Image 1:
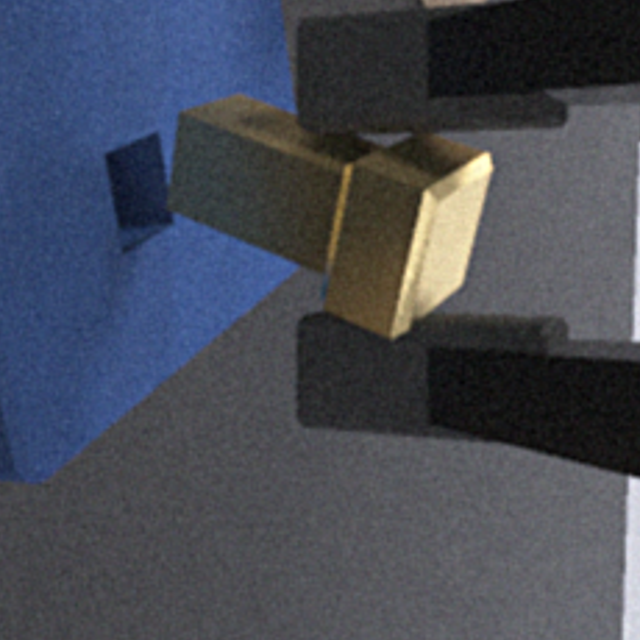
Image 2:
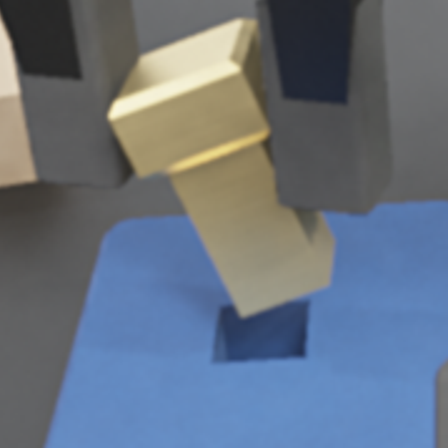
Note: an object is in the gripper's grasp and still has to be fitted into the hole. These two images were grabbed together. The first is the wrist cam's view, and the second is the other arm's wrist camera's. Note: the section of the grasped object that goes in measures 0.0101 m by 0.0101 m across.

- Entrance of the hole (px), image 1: (141, 190)
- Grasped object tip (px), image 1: (203, 150)
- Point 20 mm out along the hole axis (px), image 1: (320, 186)
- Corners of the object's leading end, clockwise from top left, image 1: (178, 111), (239, 93), (225, 184), (165, 209)
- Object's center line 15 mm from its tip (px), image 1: (332, 200)
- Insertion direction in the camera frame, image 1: [-0.93, 0.01, 0.36]
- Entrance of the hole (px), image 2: (261, 331)
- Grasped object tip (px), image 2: (289, 277)
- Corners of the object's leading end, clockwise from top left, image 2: (252, 270), (335, 240), (329, 285), (241, 317)
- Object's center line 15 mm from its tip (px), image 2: (232, 161)
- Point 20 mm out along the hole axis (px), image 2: (242, 180)
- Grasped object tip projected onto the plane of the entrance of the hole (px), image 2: (296, 332)
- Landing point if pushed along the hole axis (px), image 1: (138, 152)

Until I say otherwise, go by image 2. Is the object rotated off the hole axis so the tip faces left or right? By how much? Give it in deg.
18° right

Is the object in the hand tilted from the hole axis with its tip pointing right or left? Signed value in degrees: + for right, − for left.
18

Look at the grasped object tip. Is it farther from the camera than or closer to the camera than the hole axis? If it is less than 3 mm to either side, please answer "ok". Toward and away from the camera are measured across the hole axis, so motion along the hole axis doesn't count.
ok

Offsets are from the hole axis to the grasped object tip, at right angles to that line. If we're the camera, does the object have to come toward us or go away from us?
away from us

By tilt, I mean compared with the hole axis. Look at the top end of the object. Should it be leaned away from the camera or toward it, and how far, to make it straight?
Toward the camera, 10 degrees

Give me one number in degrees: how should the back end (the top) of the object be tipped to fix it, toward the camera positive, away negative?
+10°

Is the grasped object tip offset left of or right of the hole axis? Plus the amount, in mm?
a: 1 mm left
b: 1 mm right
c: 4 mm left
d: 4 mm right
d

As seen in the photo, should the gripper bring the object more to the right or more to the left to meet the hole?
It should bring it more to the left.

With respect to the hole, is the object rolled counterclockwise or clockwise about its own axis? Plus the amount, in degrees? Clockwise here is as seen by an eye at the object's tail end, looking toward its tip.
0°

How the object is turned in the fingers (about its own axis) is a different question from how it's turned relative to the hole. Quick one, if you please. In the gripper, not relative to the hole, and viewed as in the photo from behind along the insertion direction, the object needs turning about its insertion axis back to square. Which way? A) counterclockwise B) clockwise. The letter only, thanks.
B

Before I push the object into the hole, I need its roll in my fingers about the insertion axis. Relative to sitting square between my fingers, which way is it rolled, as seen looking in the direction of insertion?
Counterclockwise
